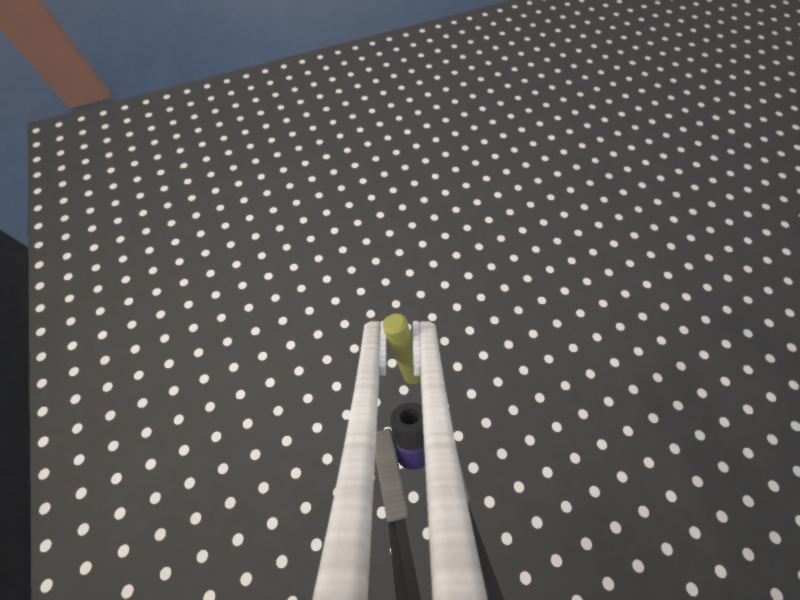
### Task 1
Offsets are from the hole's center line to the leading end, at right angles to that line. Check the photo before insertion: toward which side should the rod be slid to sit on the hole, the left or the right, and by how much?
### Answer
The left, 3 mm
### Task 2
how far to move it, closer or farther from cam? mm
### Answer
closer, 1 mm
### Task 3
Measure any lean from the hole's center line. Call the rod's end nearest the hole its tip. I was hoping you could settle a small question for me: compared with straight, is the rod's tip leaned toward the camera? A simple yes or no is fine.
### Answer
No
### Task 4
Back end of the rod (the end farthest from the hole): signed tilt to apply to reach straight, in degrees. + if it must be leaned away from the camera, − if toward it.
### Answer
16°
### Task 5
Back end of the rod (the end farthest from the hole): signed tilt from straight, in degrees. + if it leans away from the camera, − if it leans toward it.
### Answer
-16°
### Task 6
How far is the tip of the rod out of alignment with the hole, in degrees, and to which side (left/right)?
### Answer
8 degrees, right
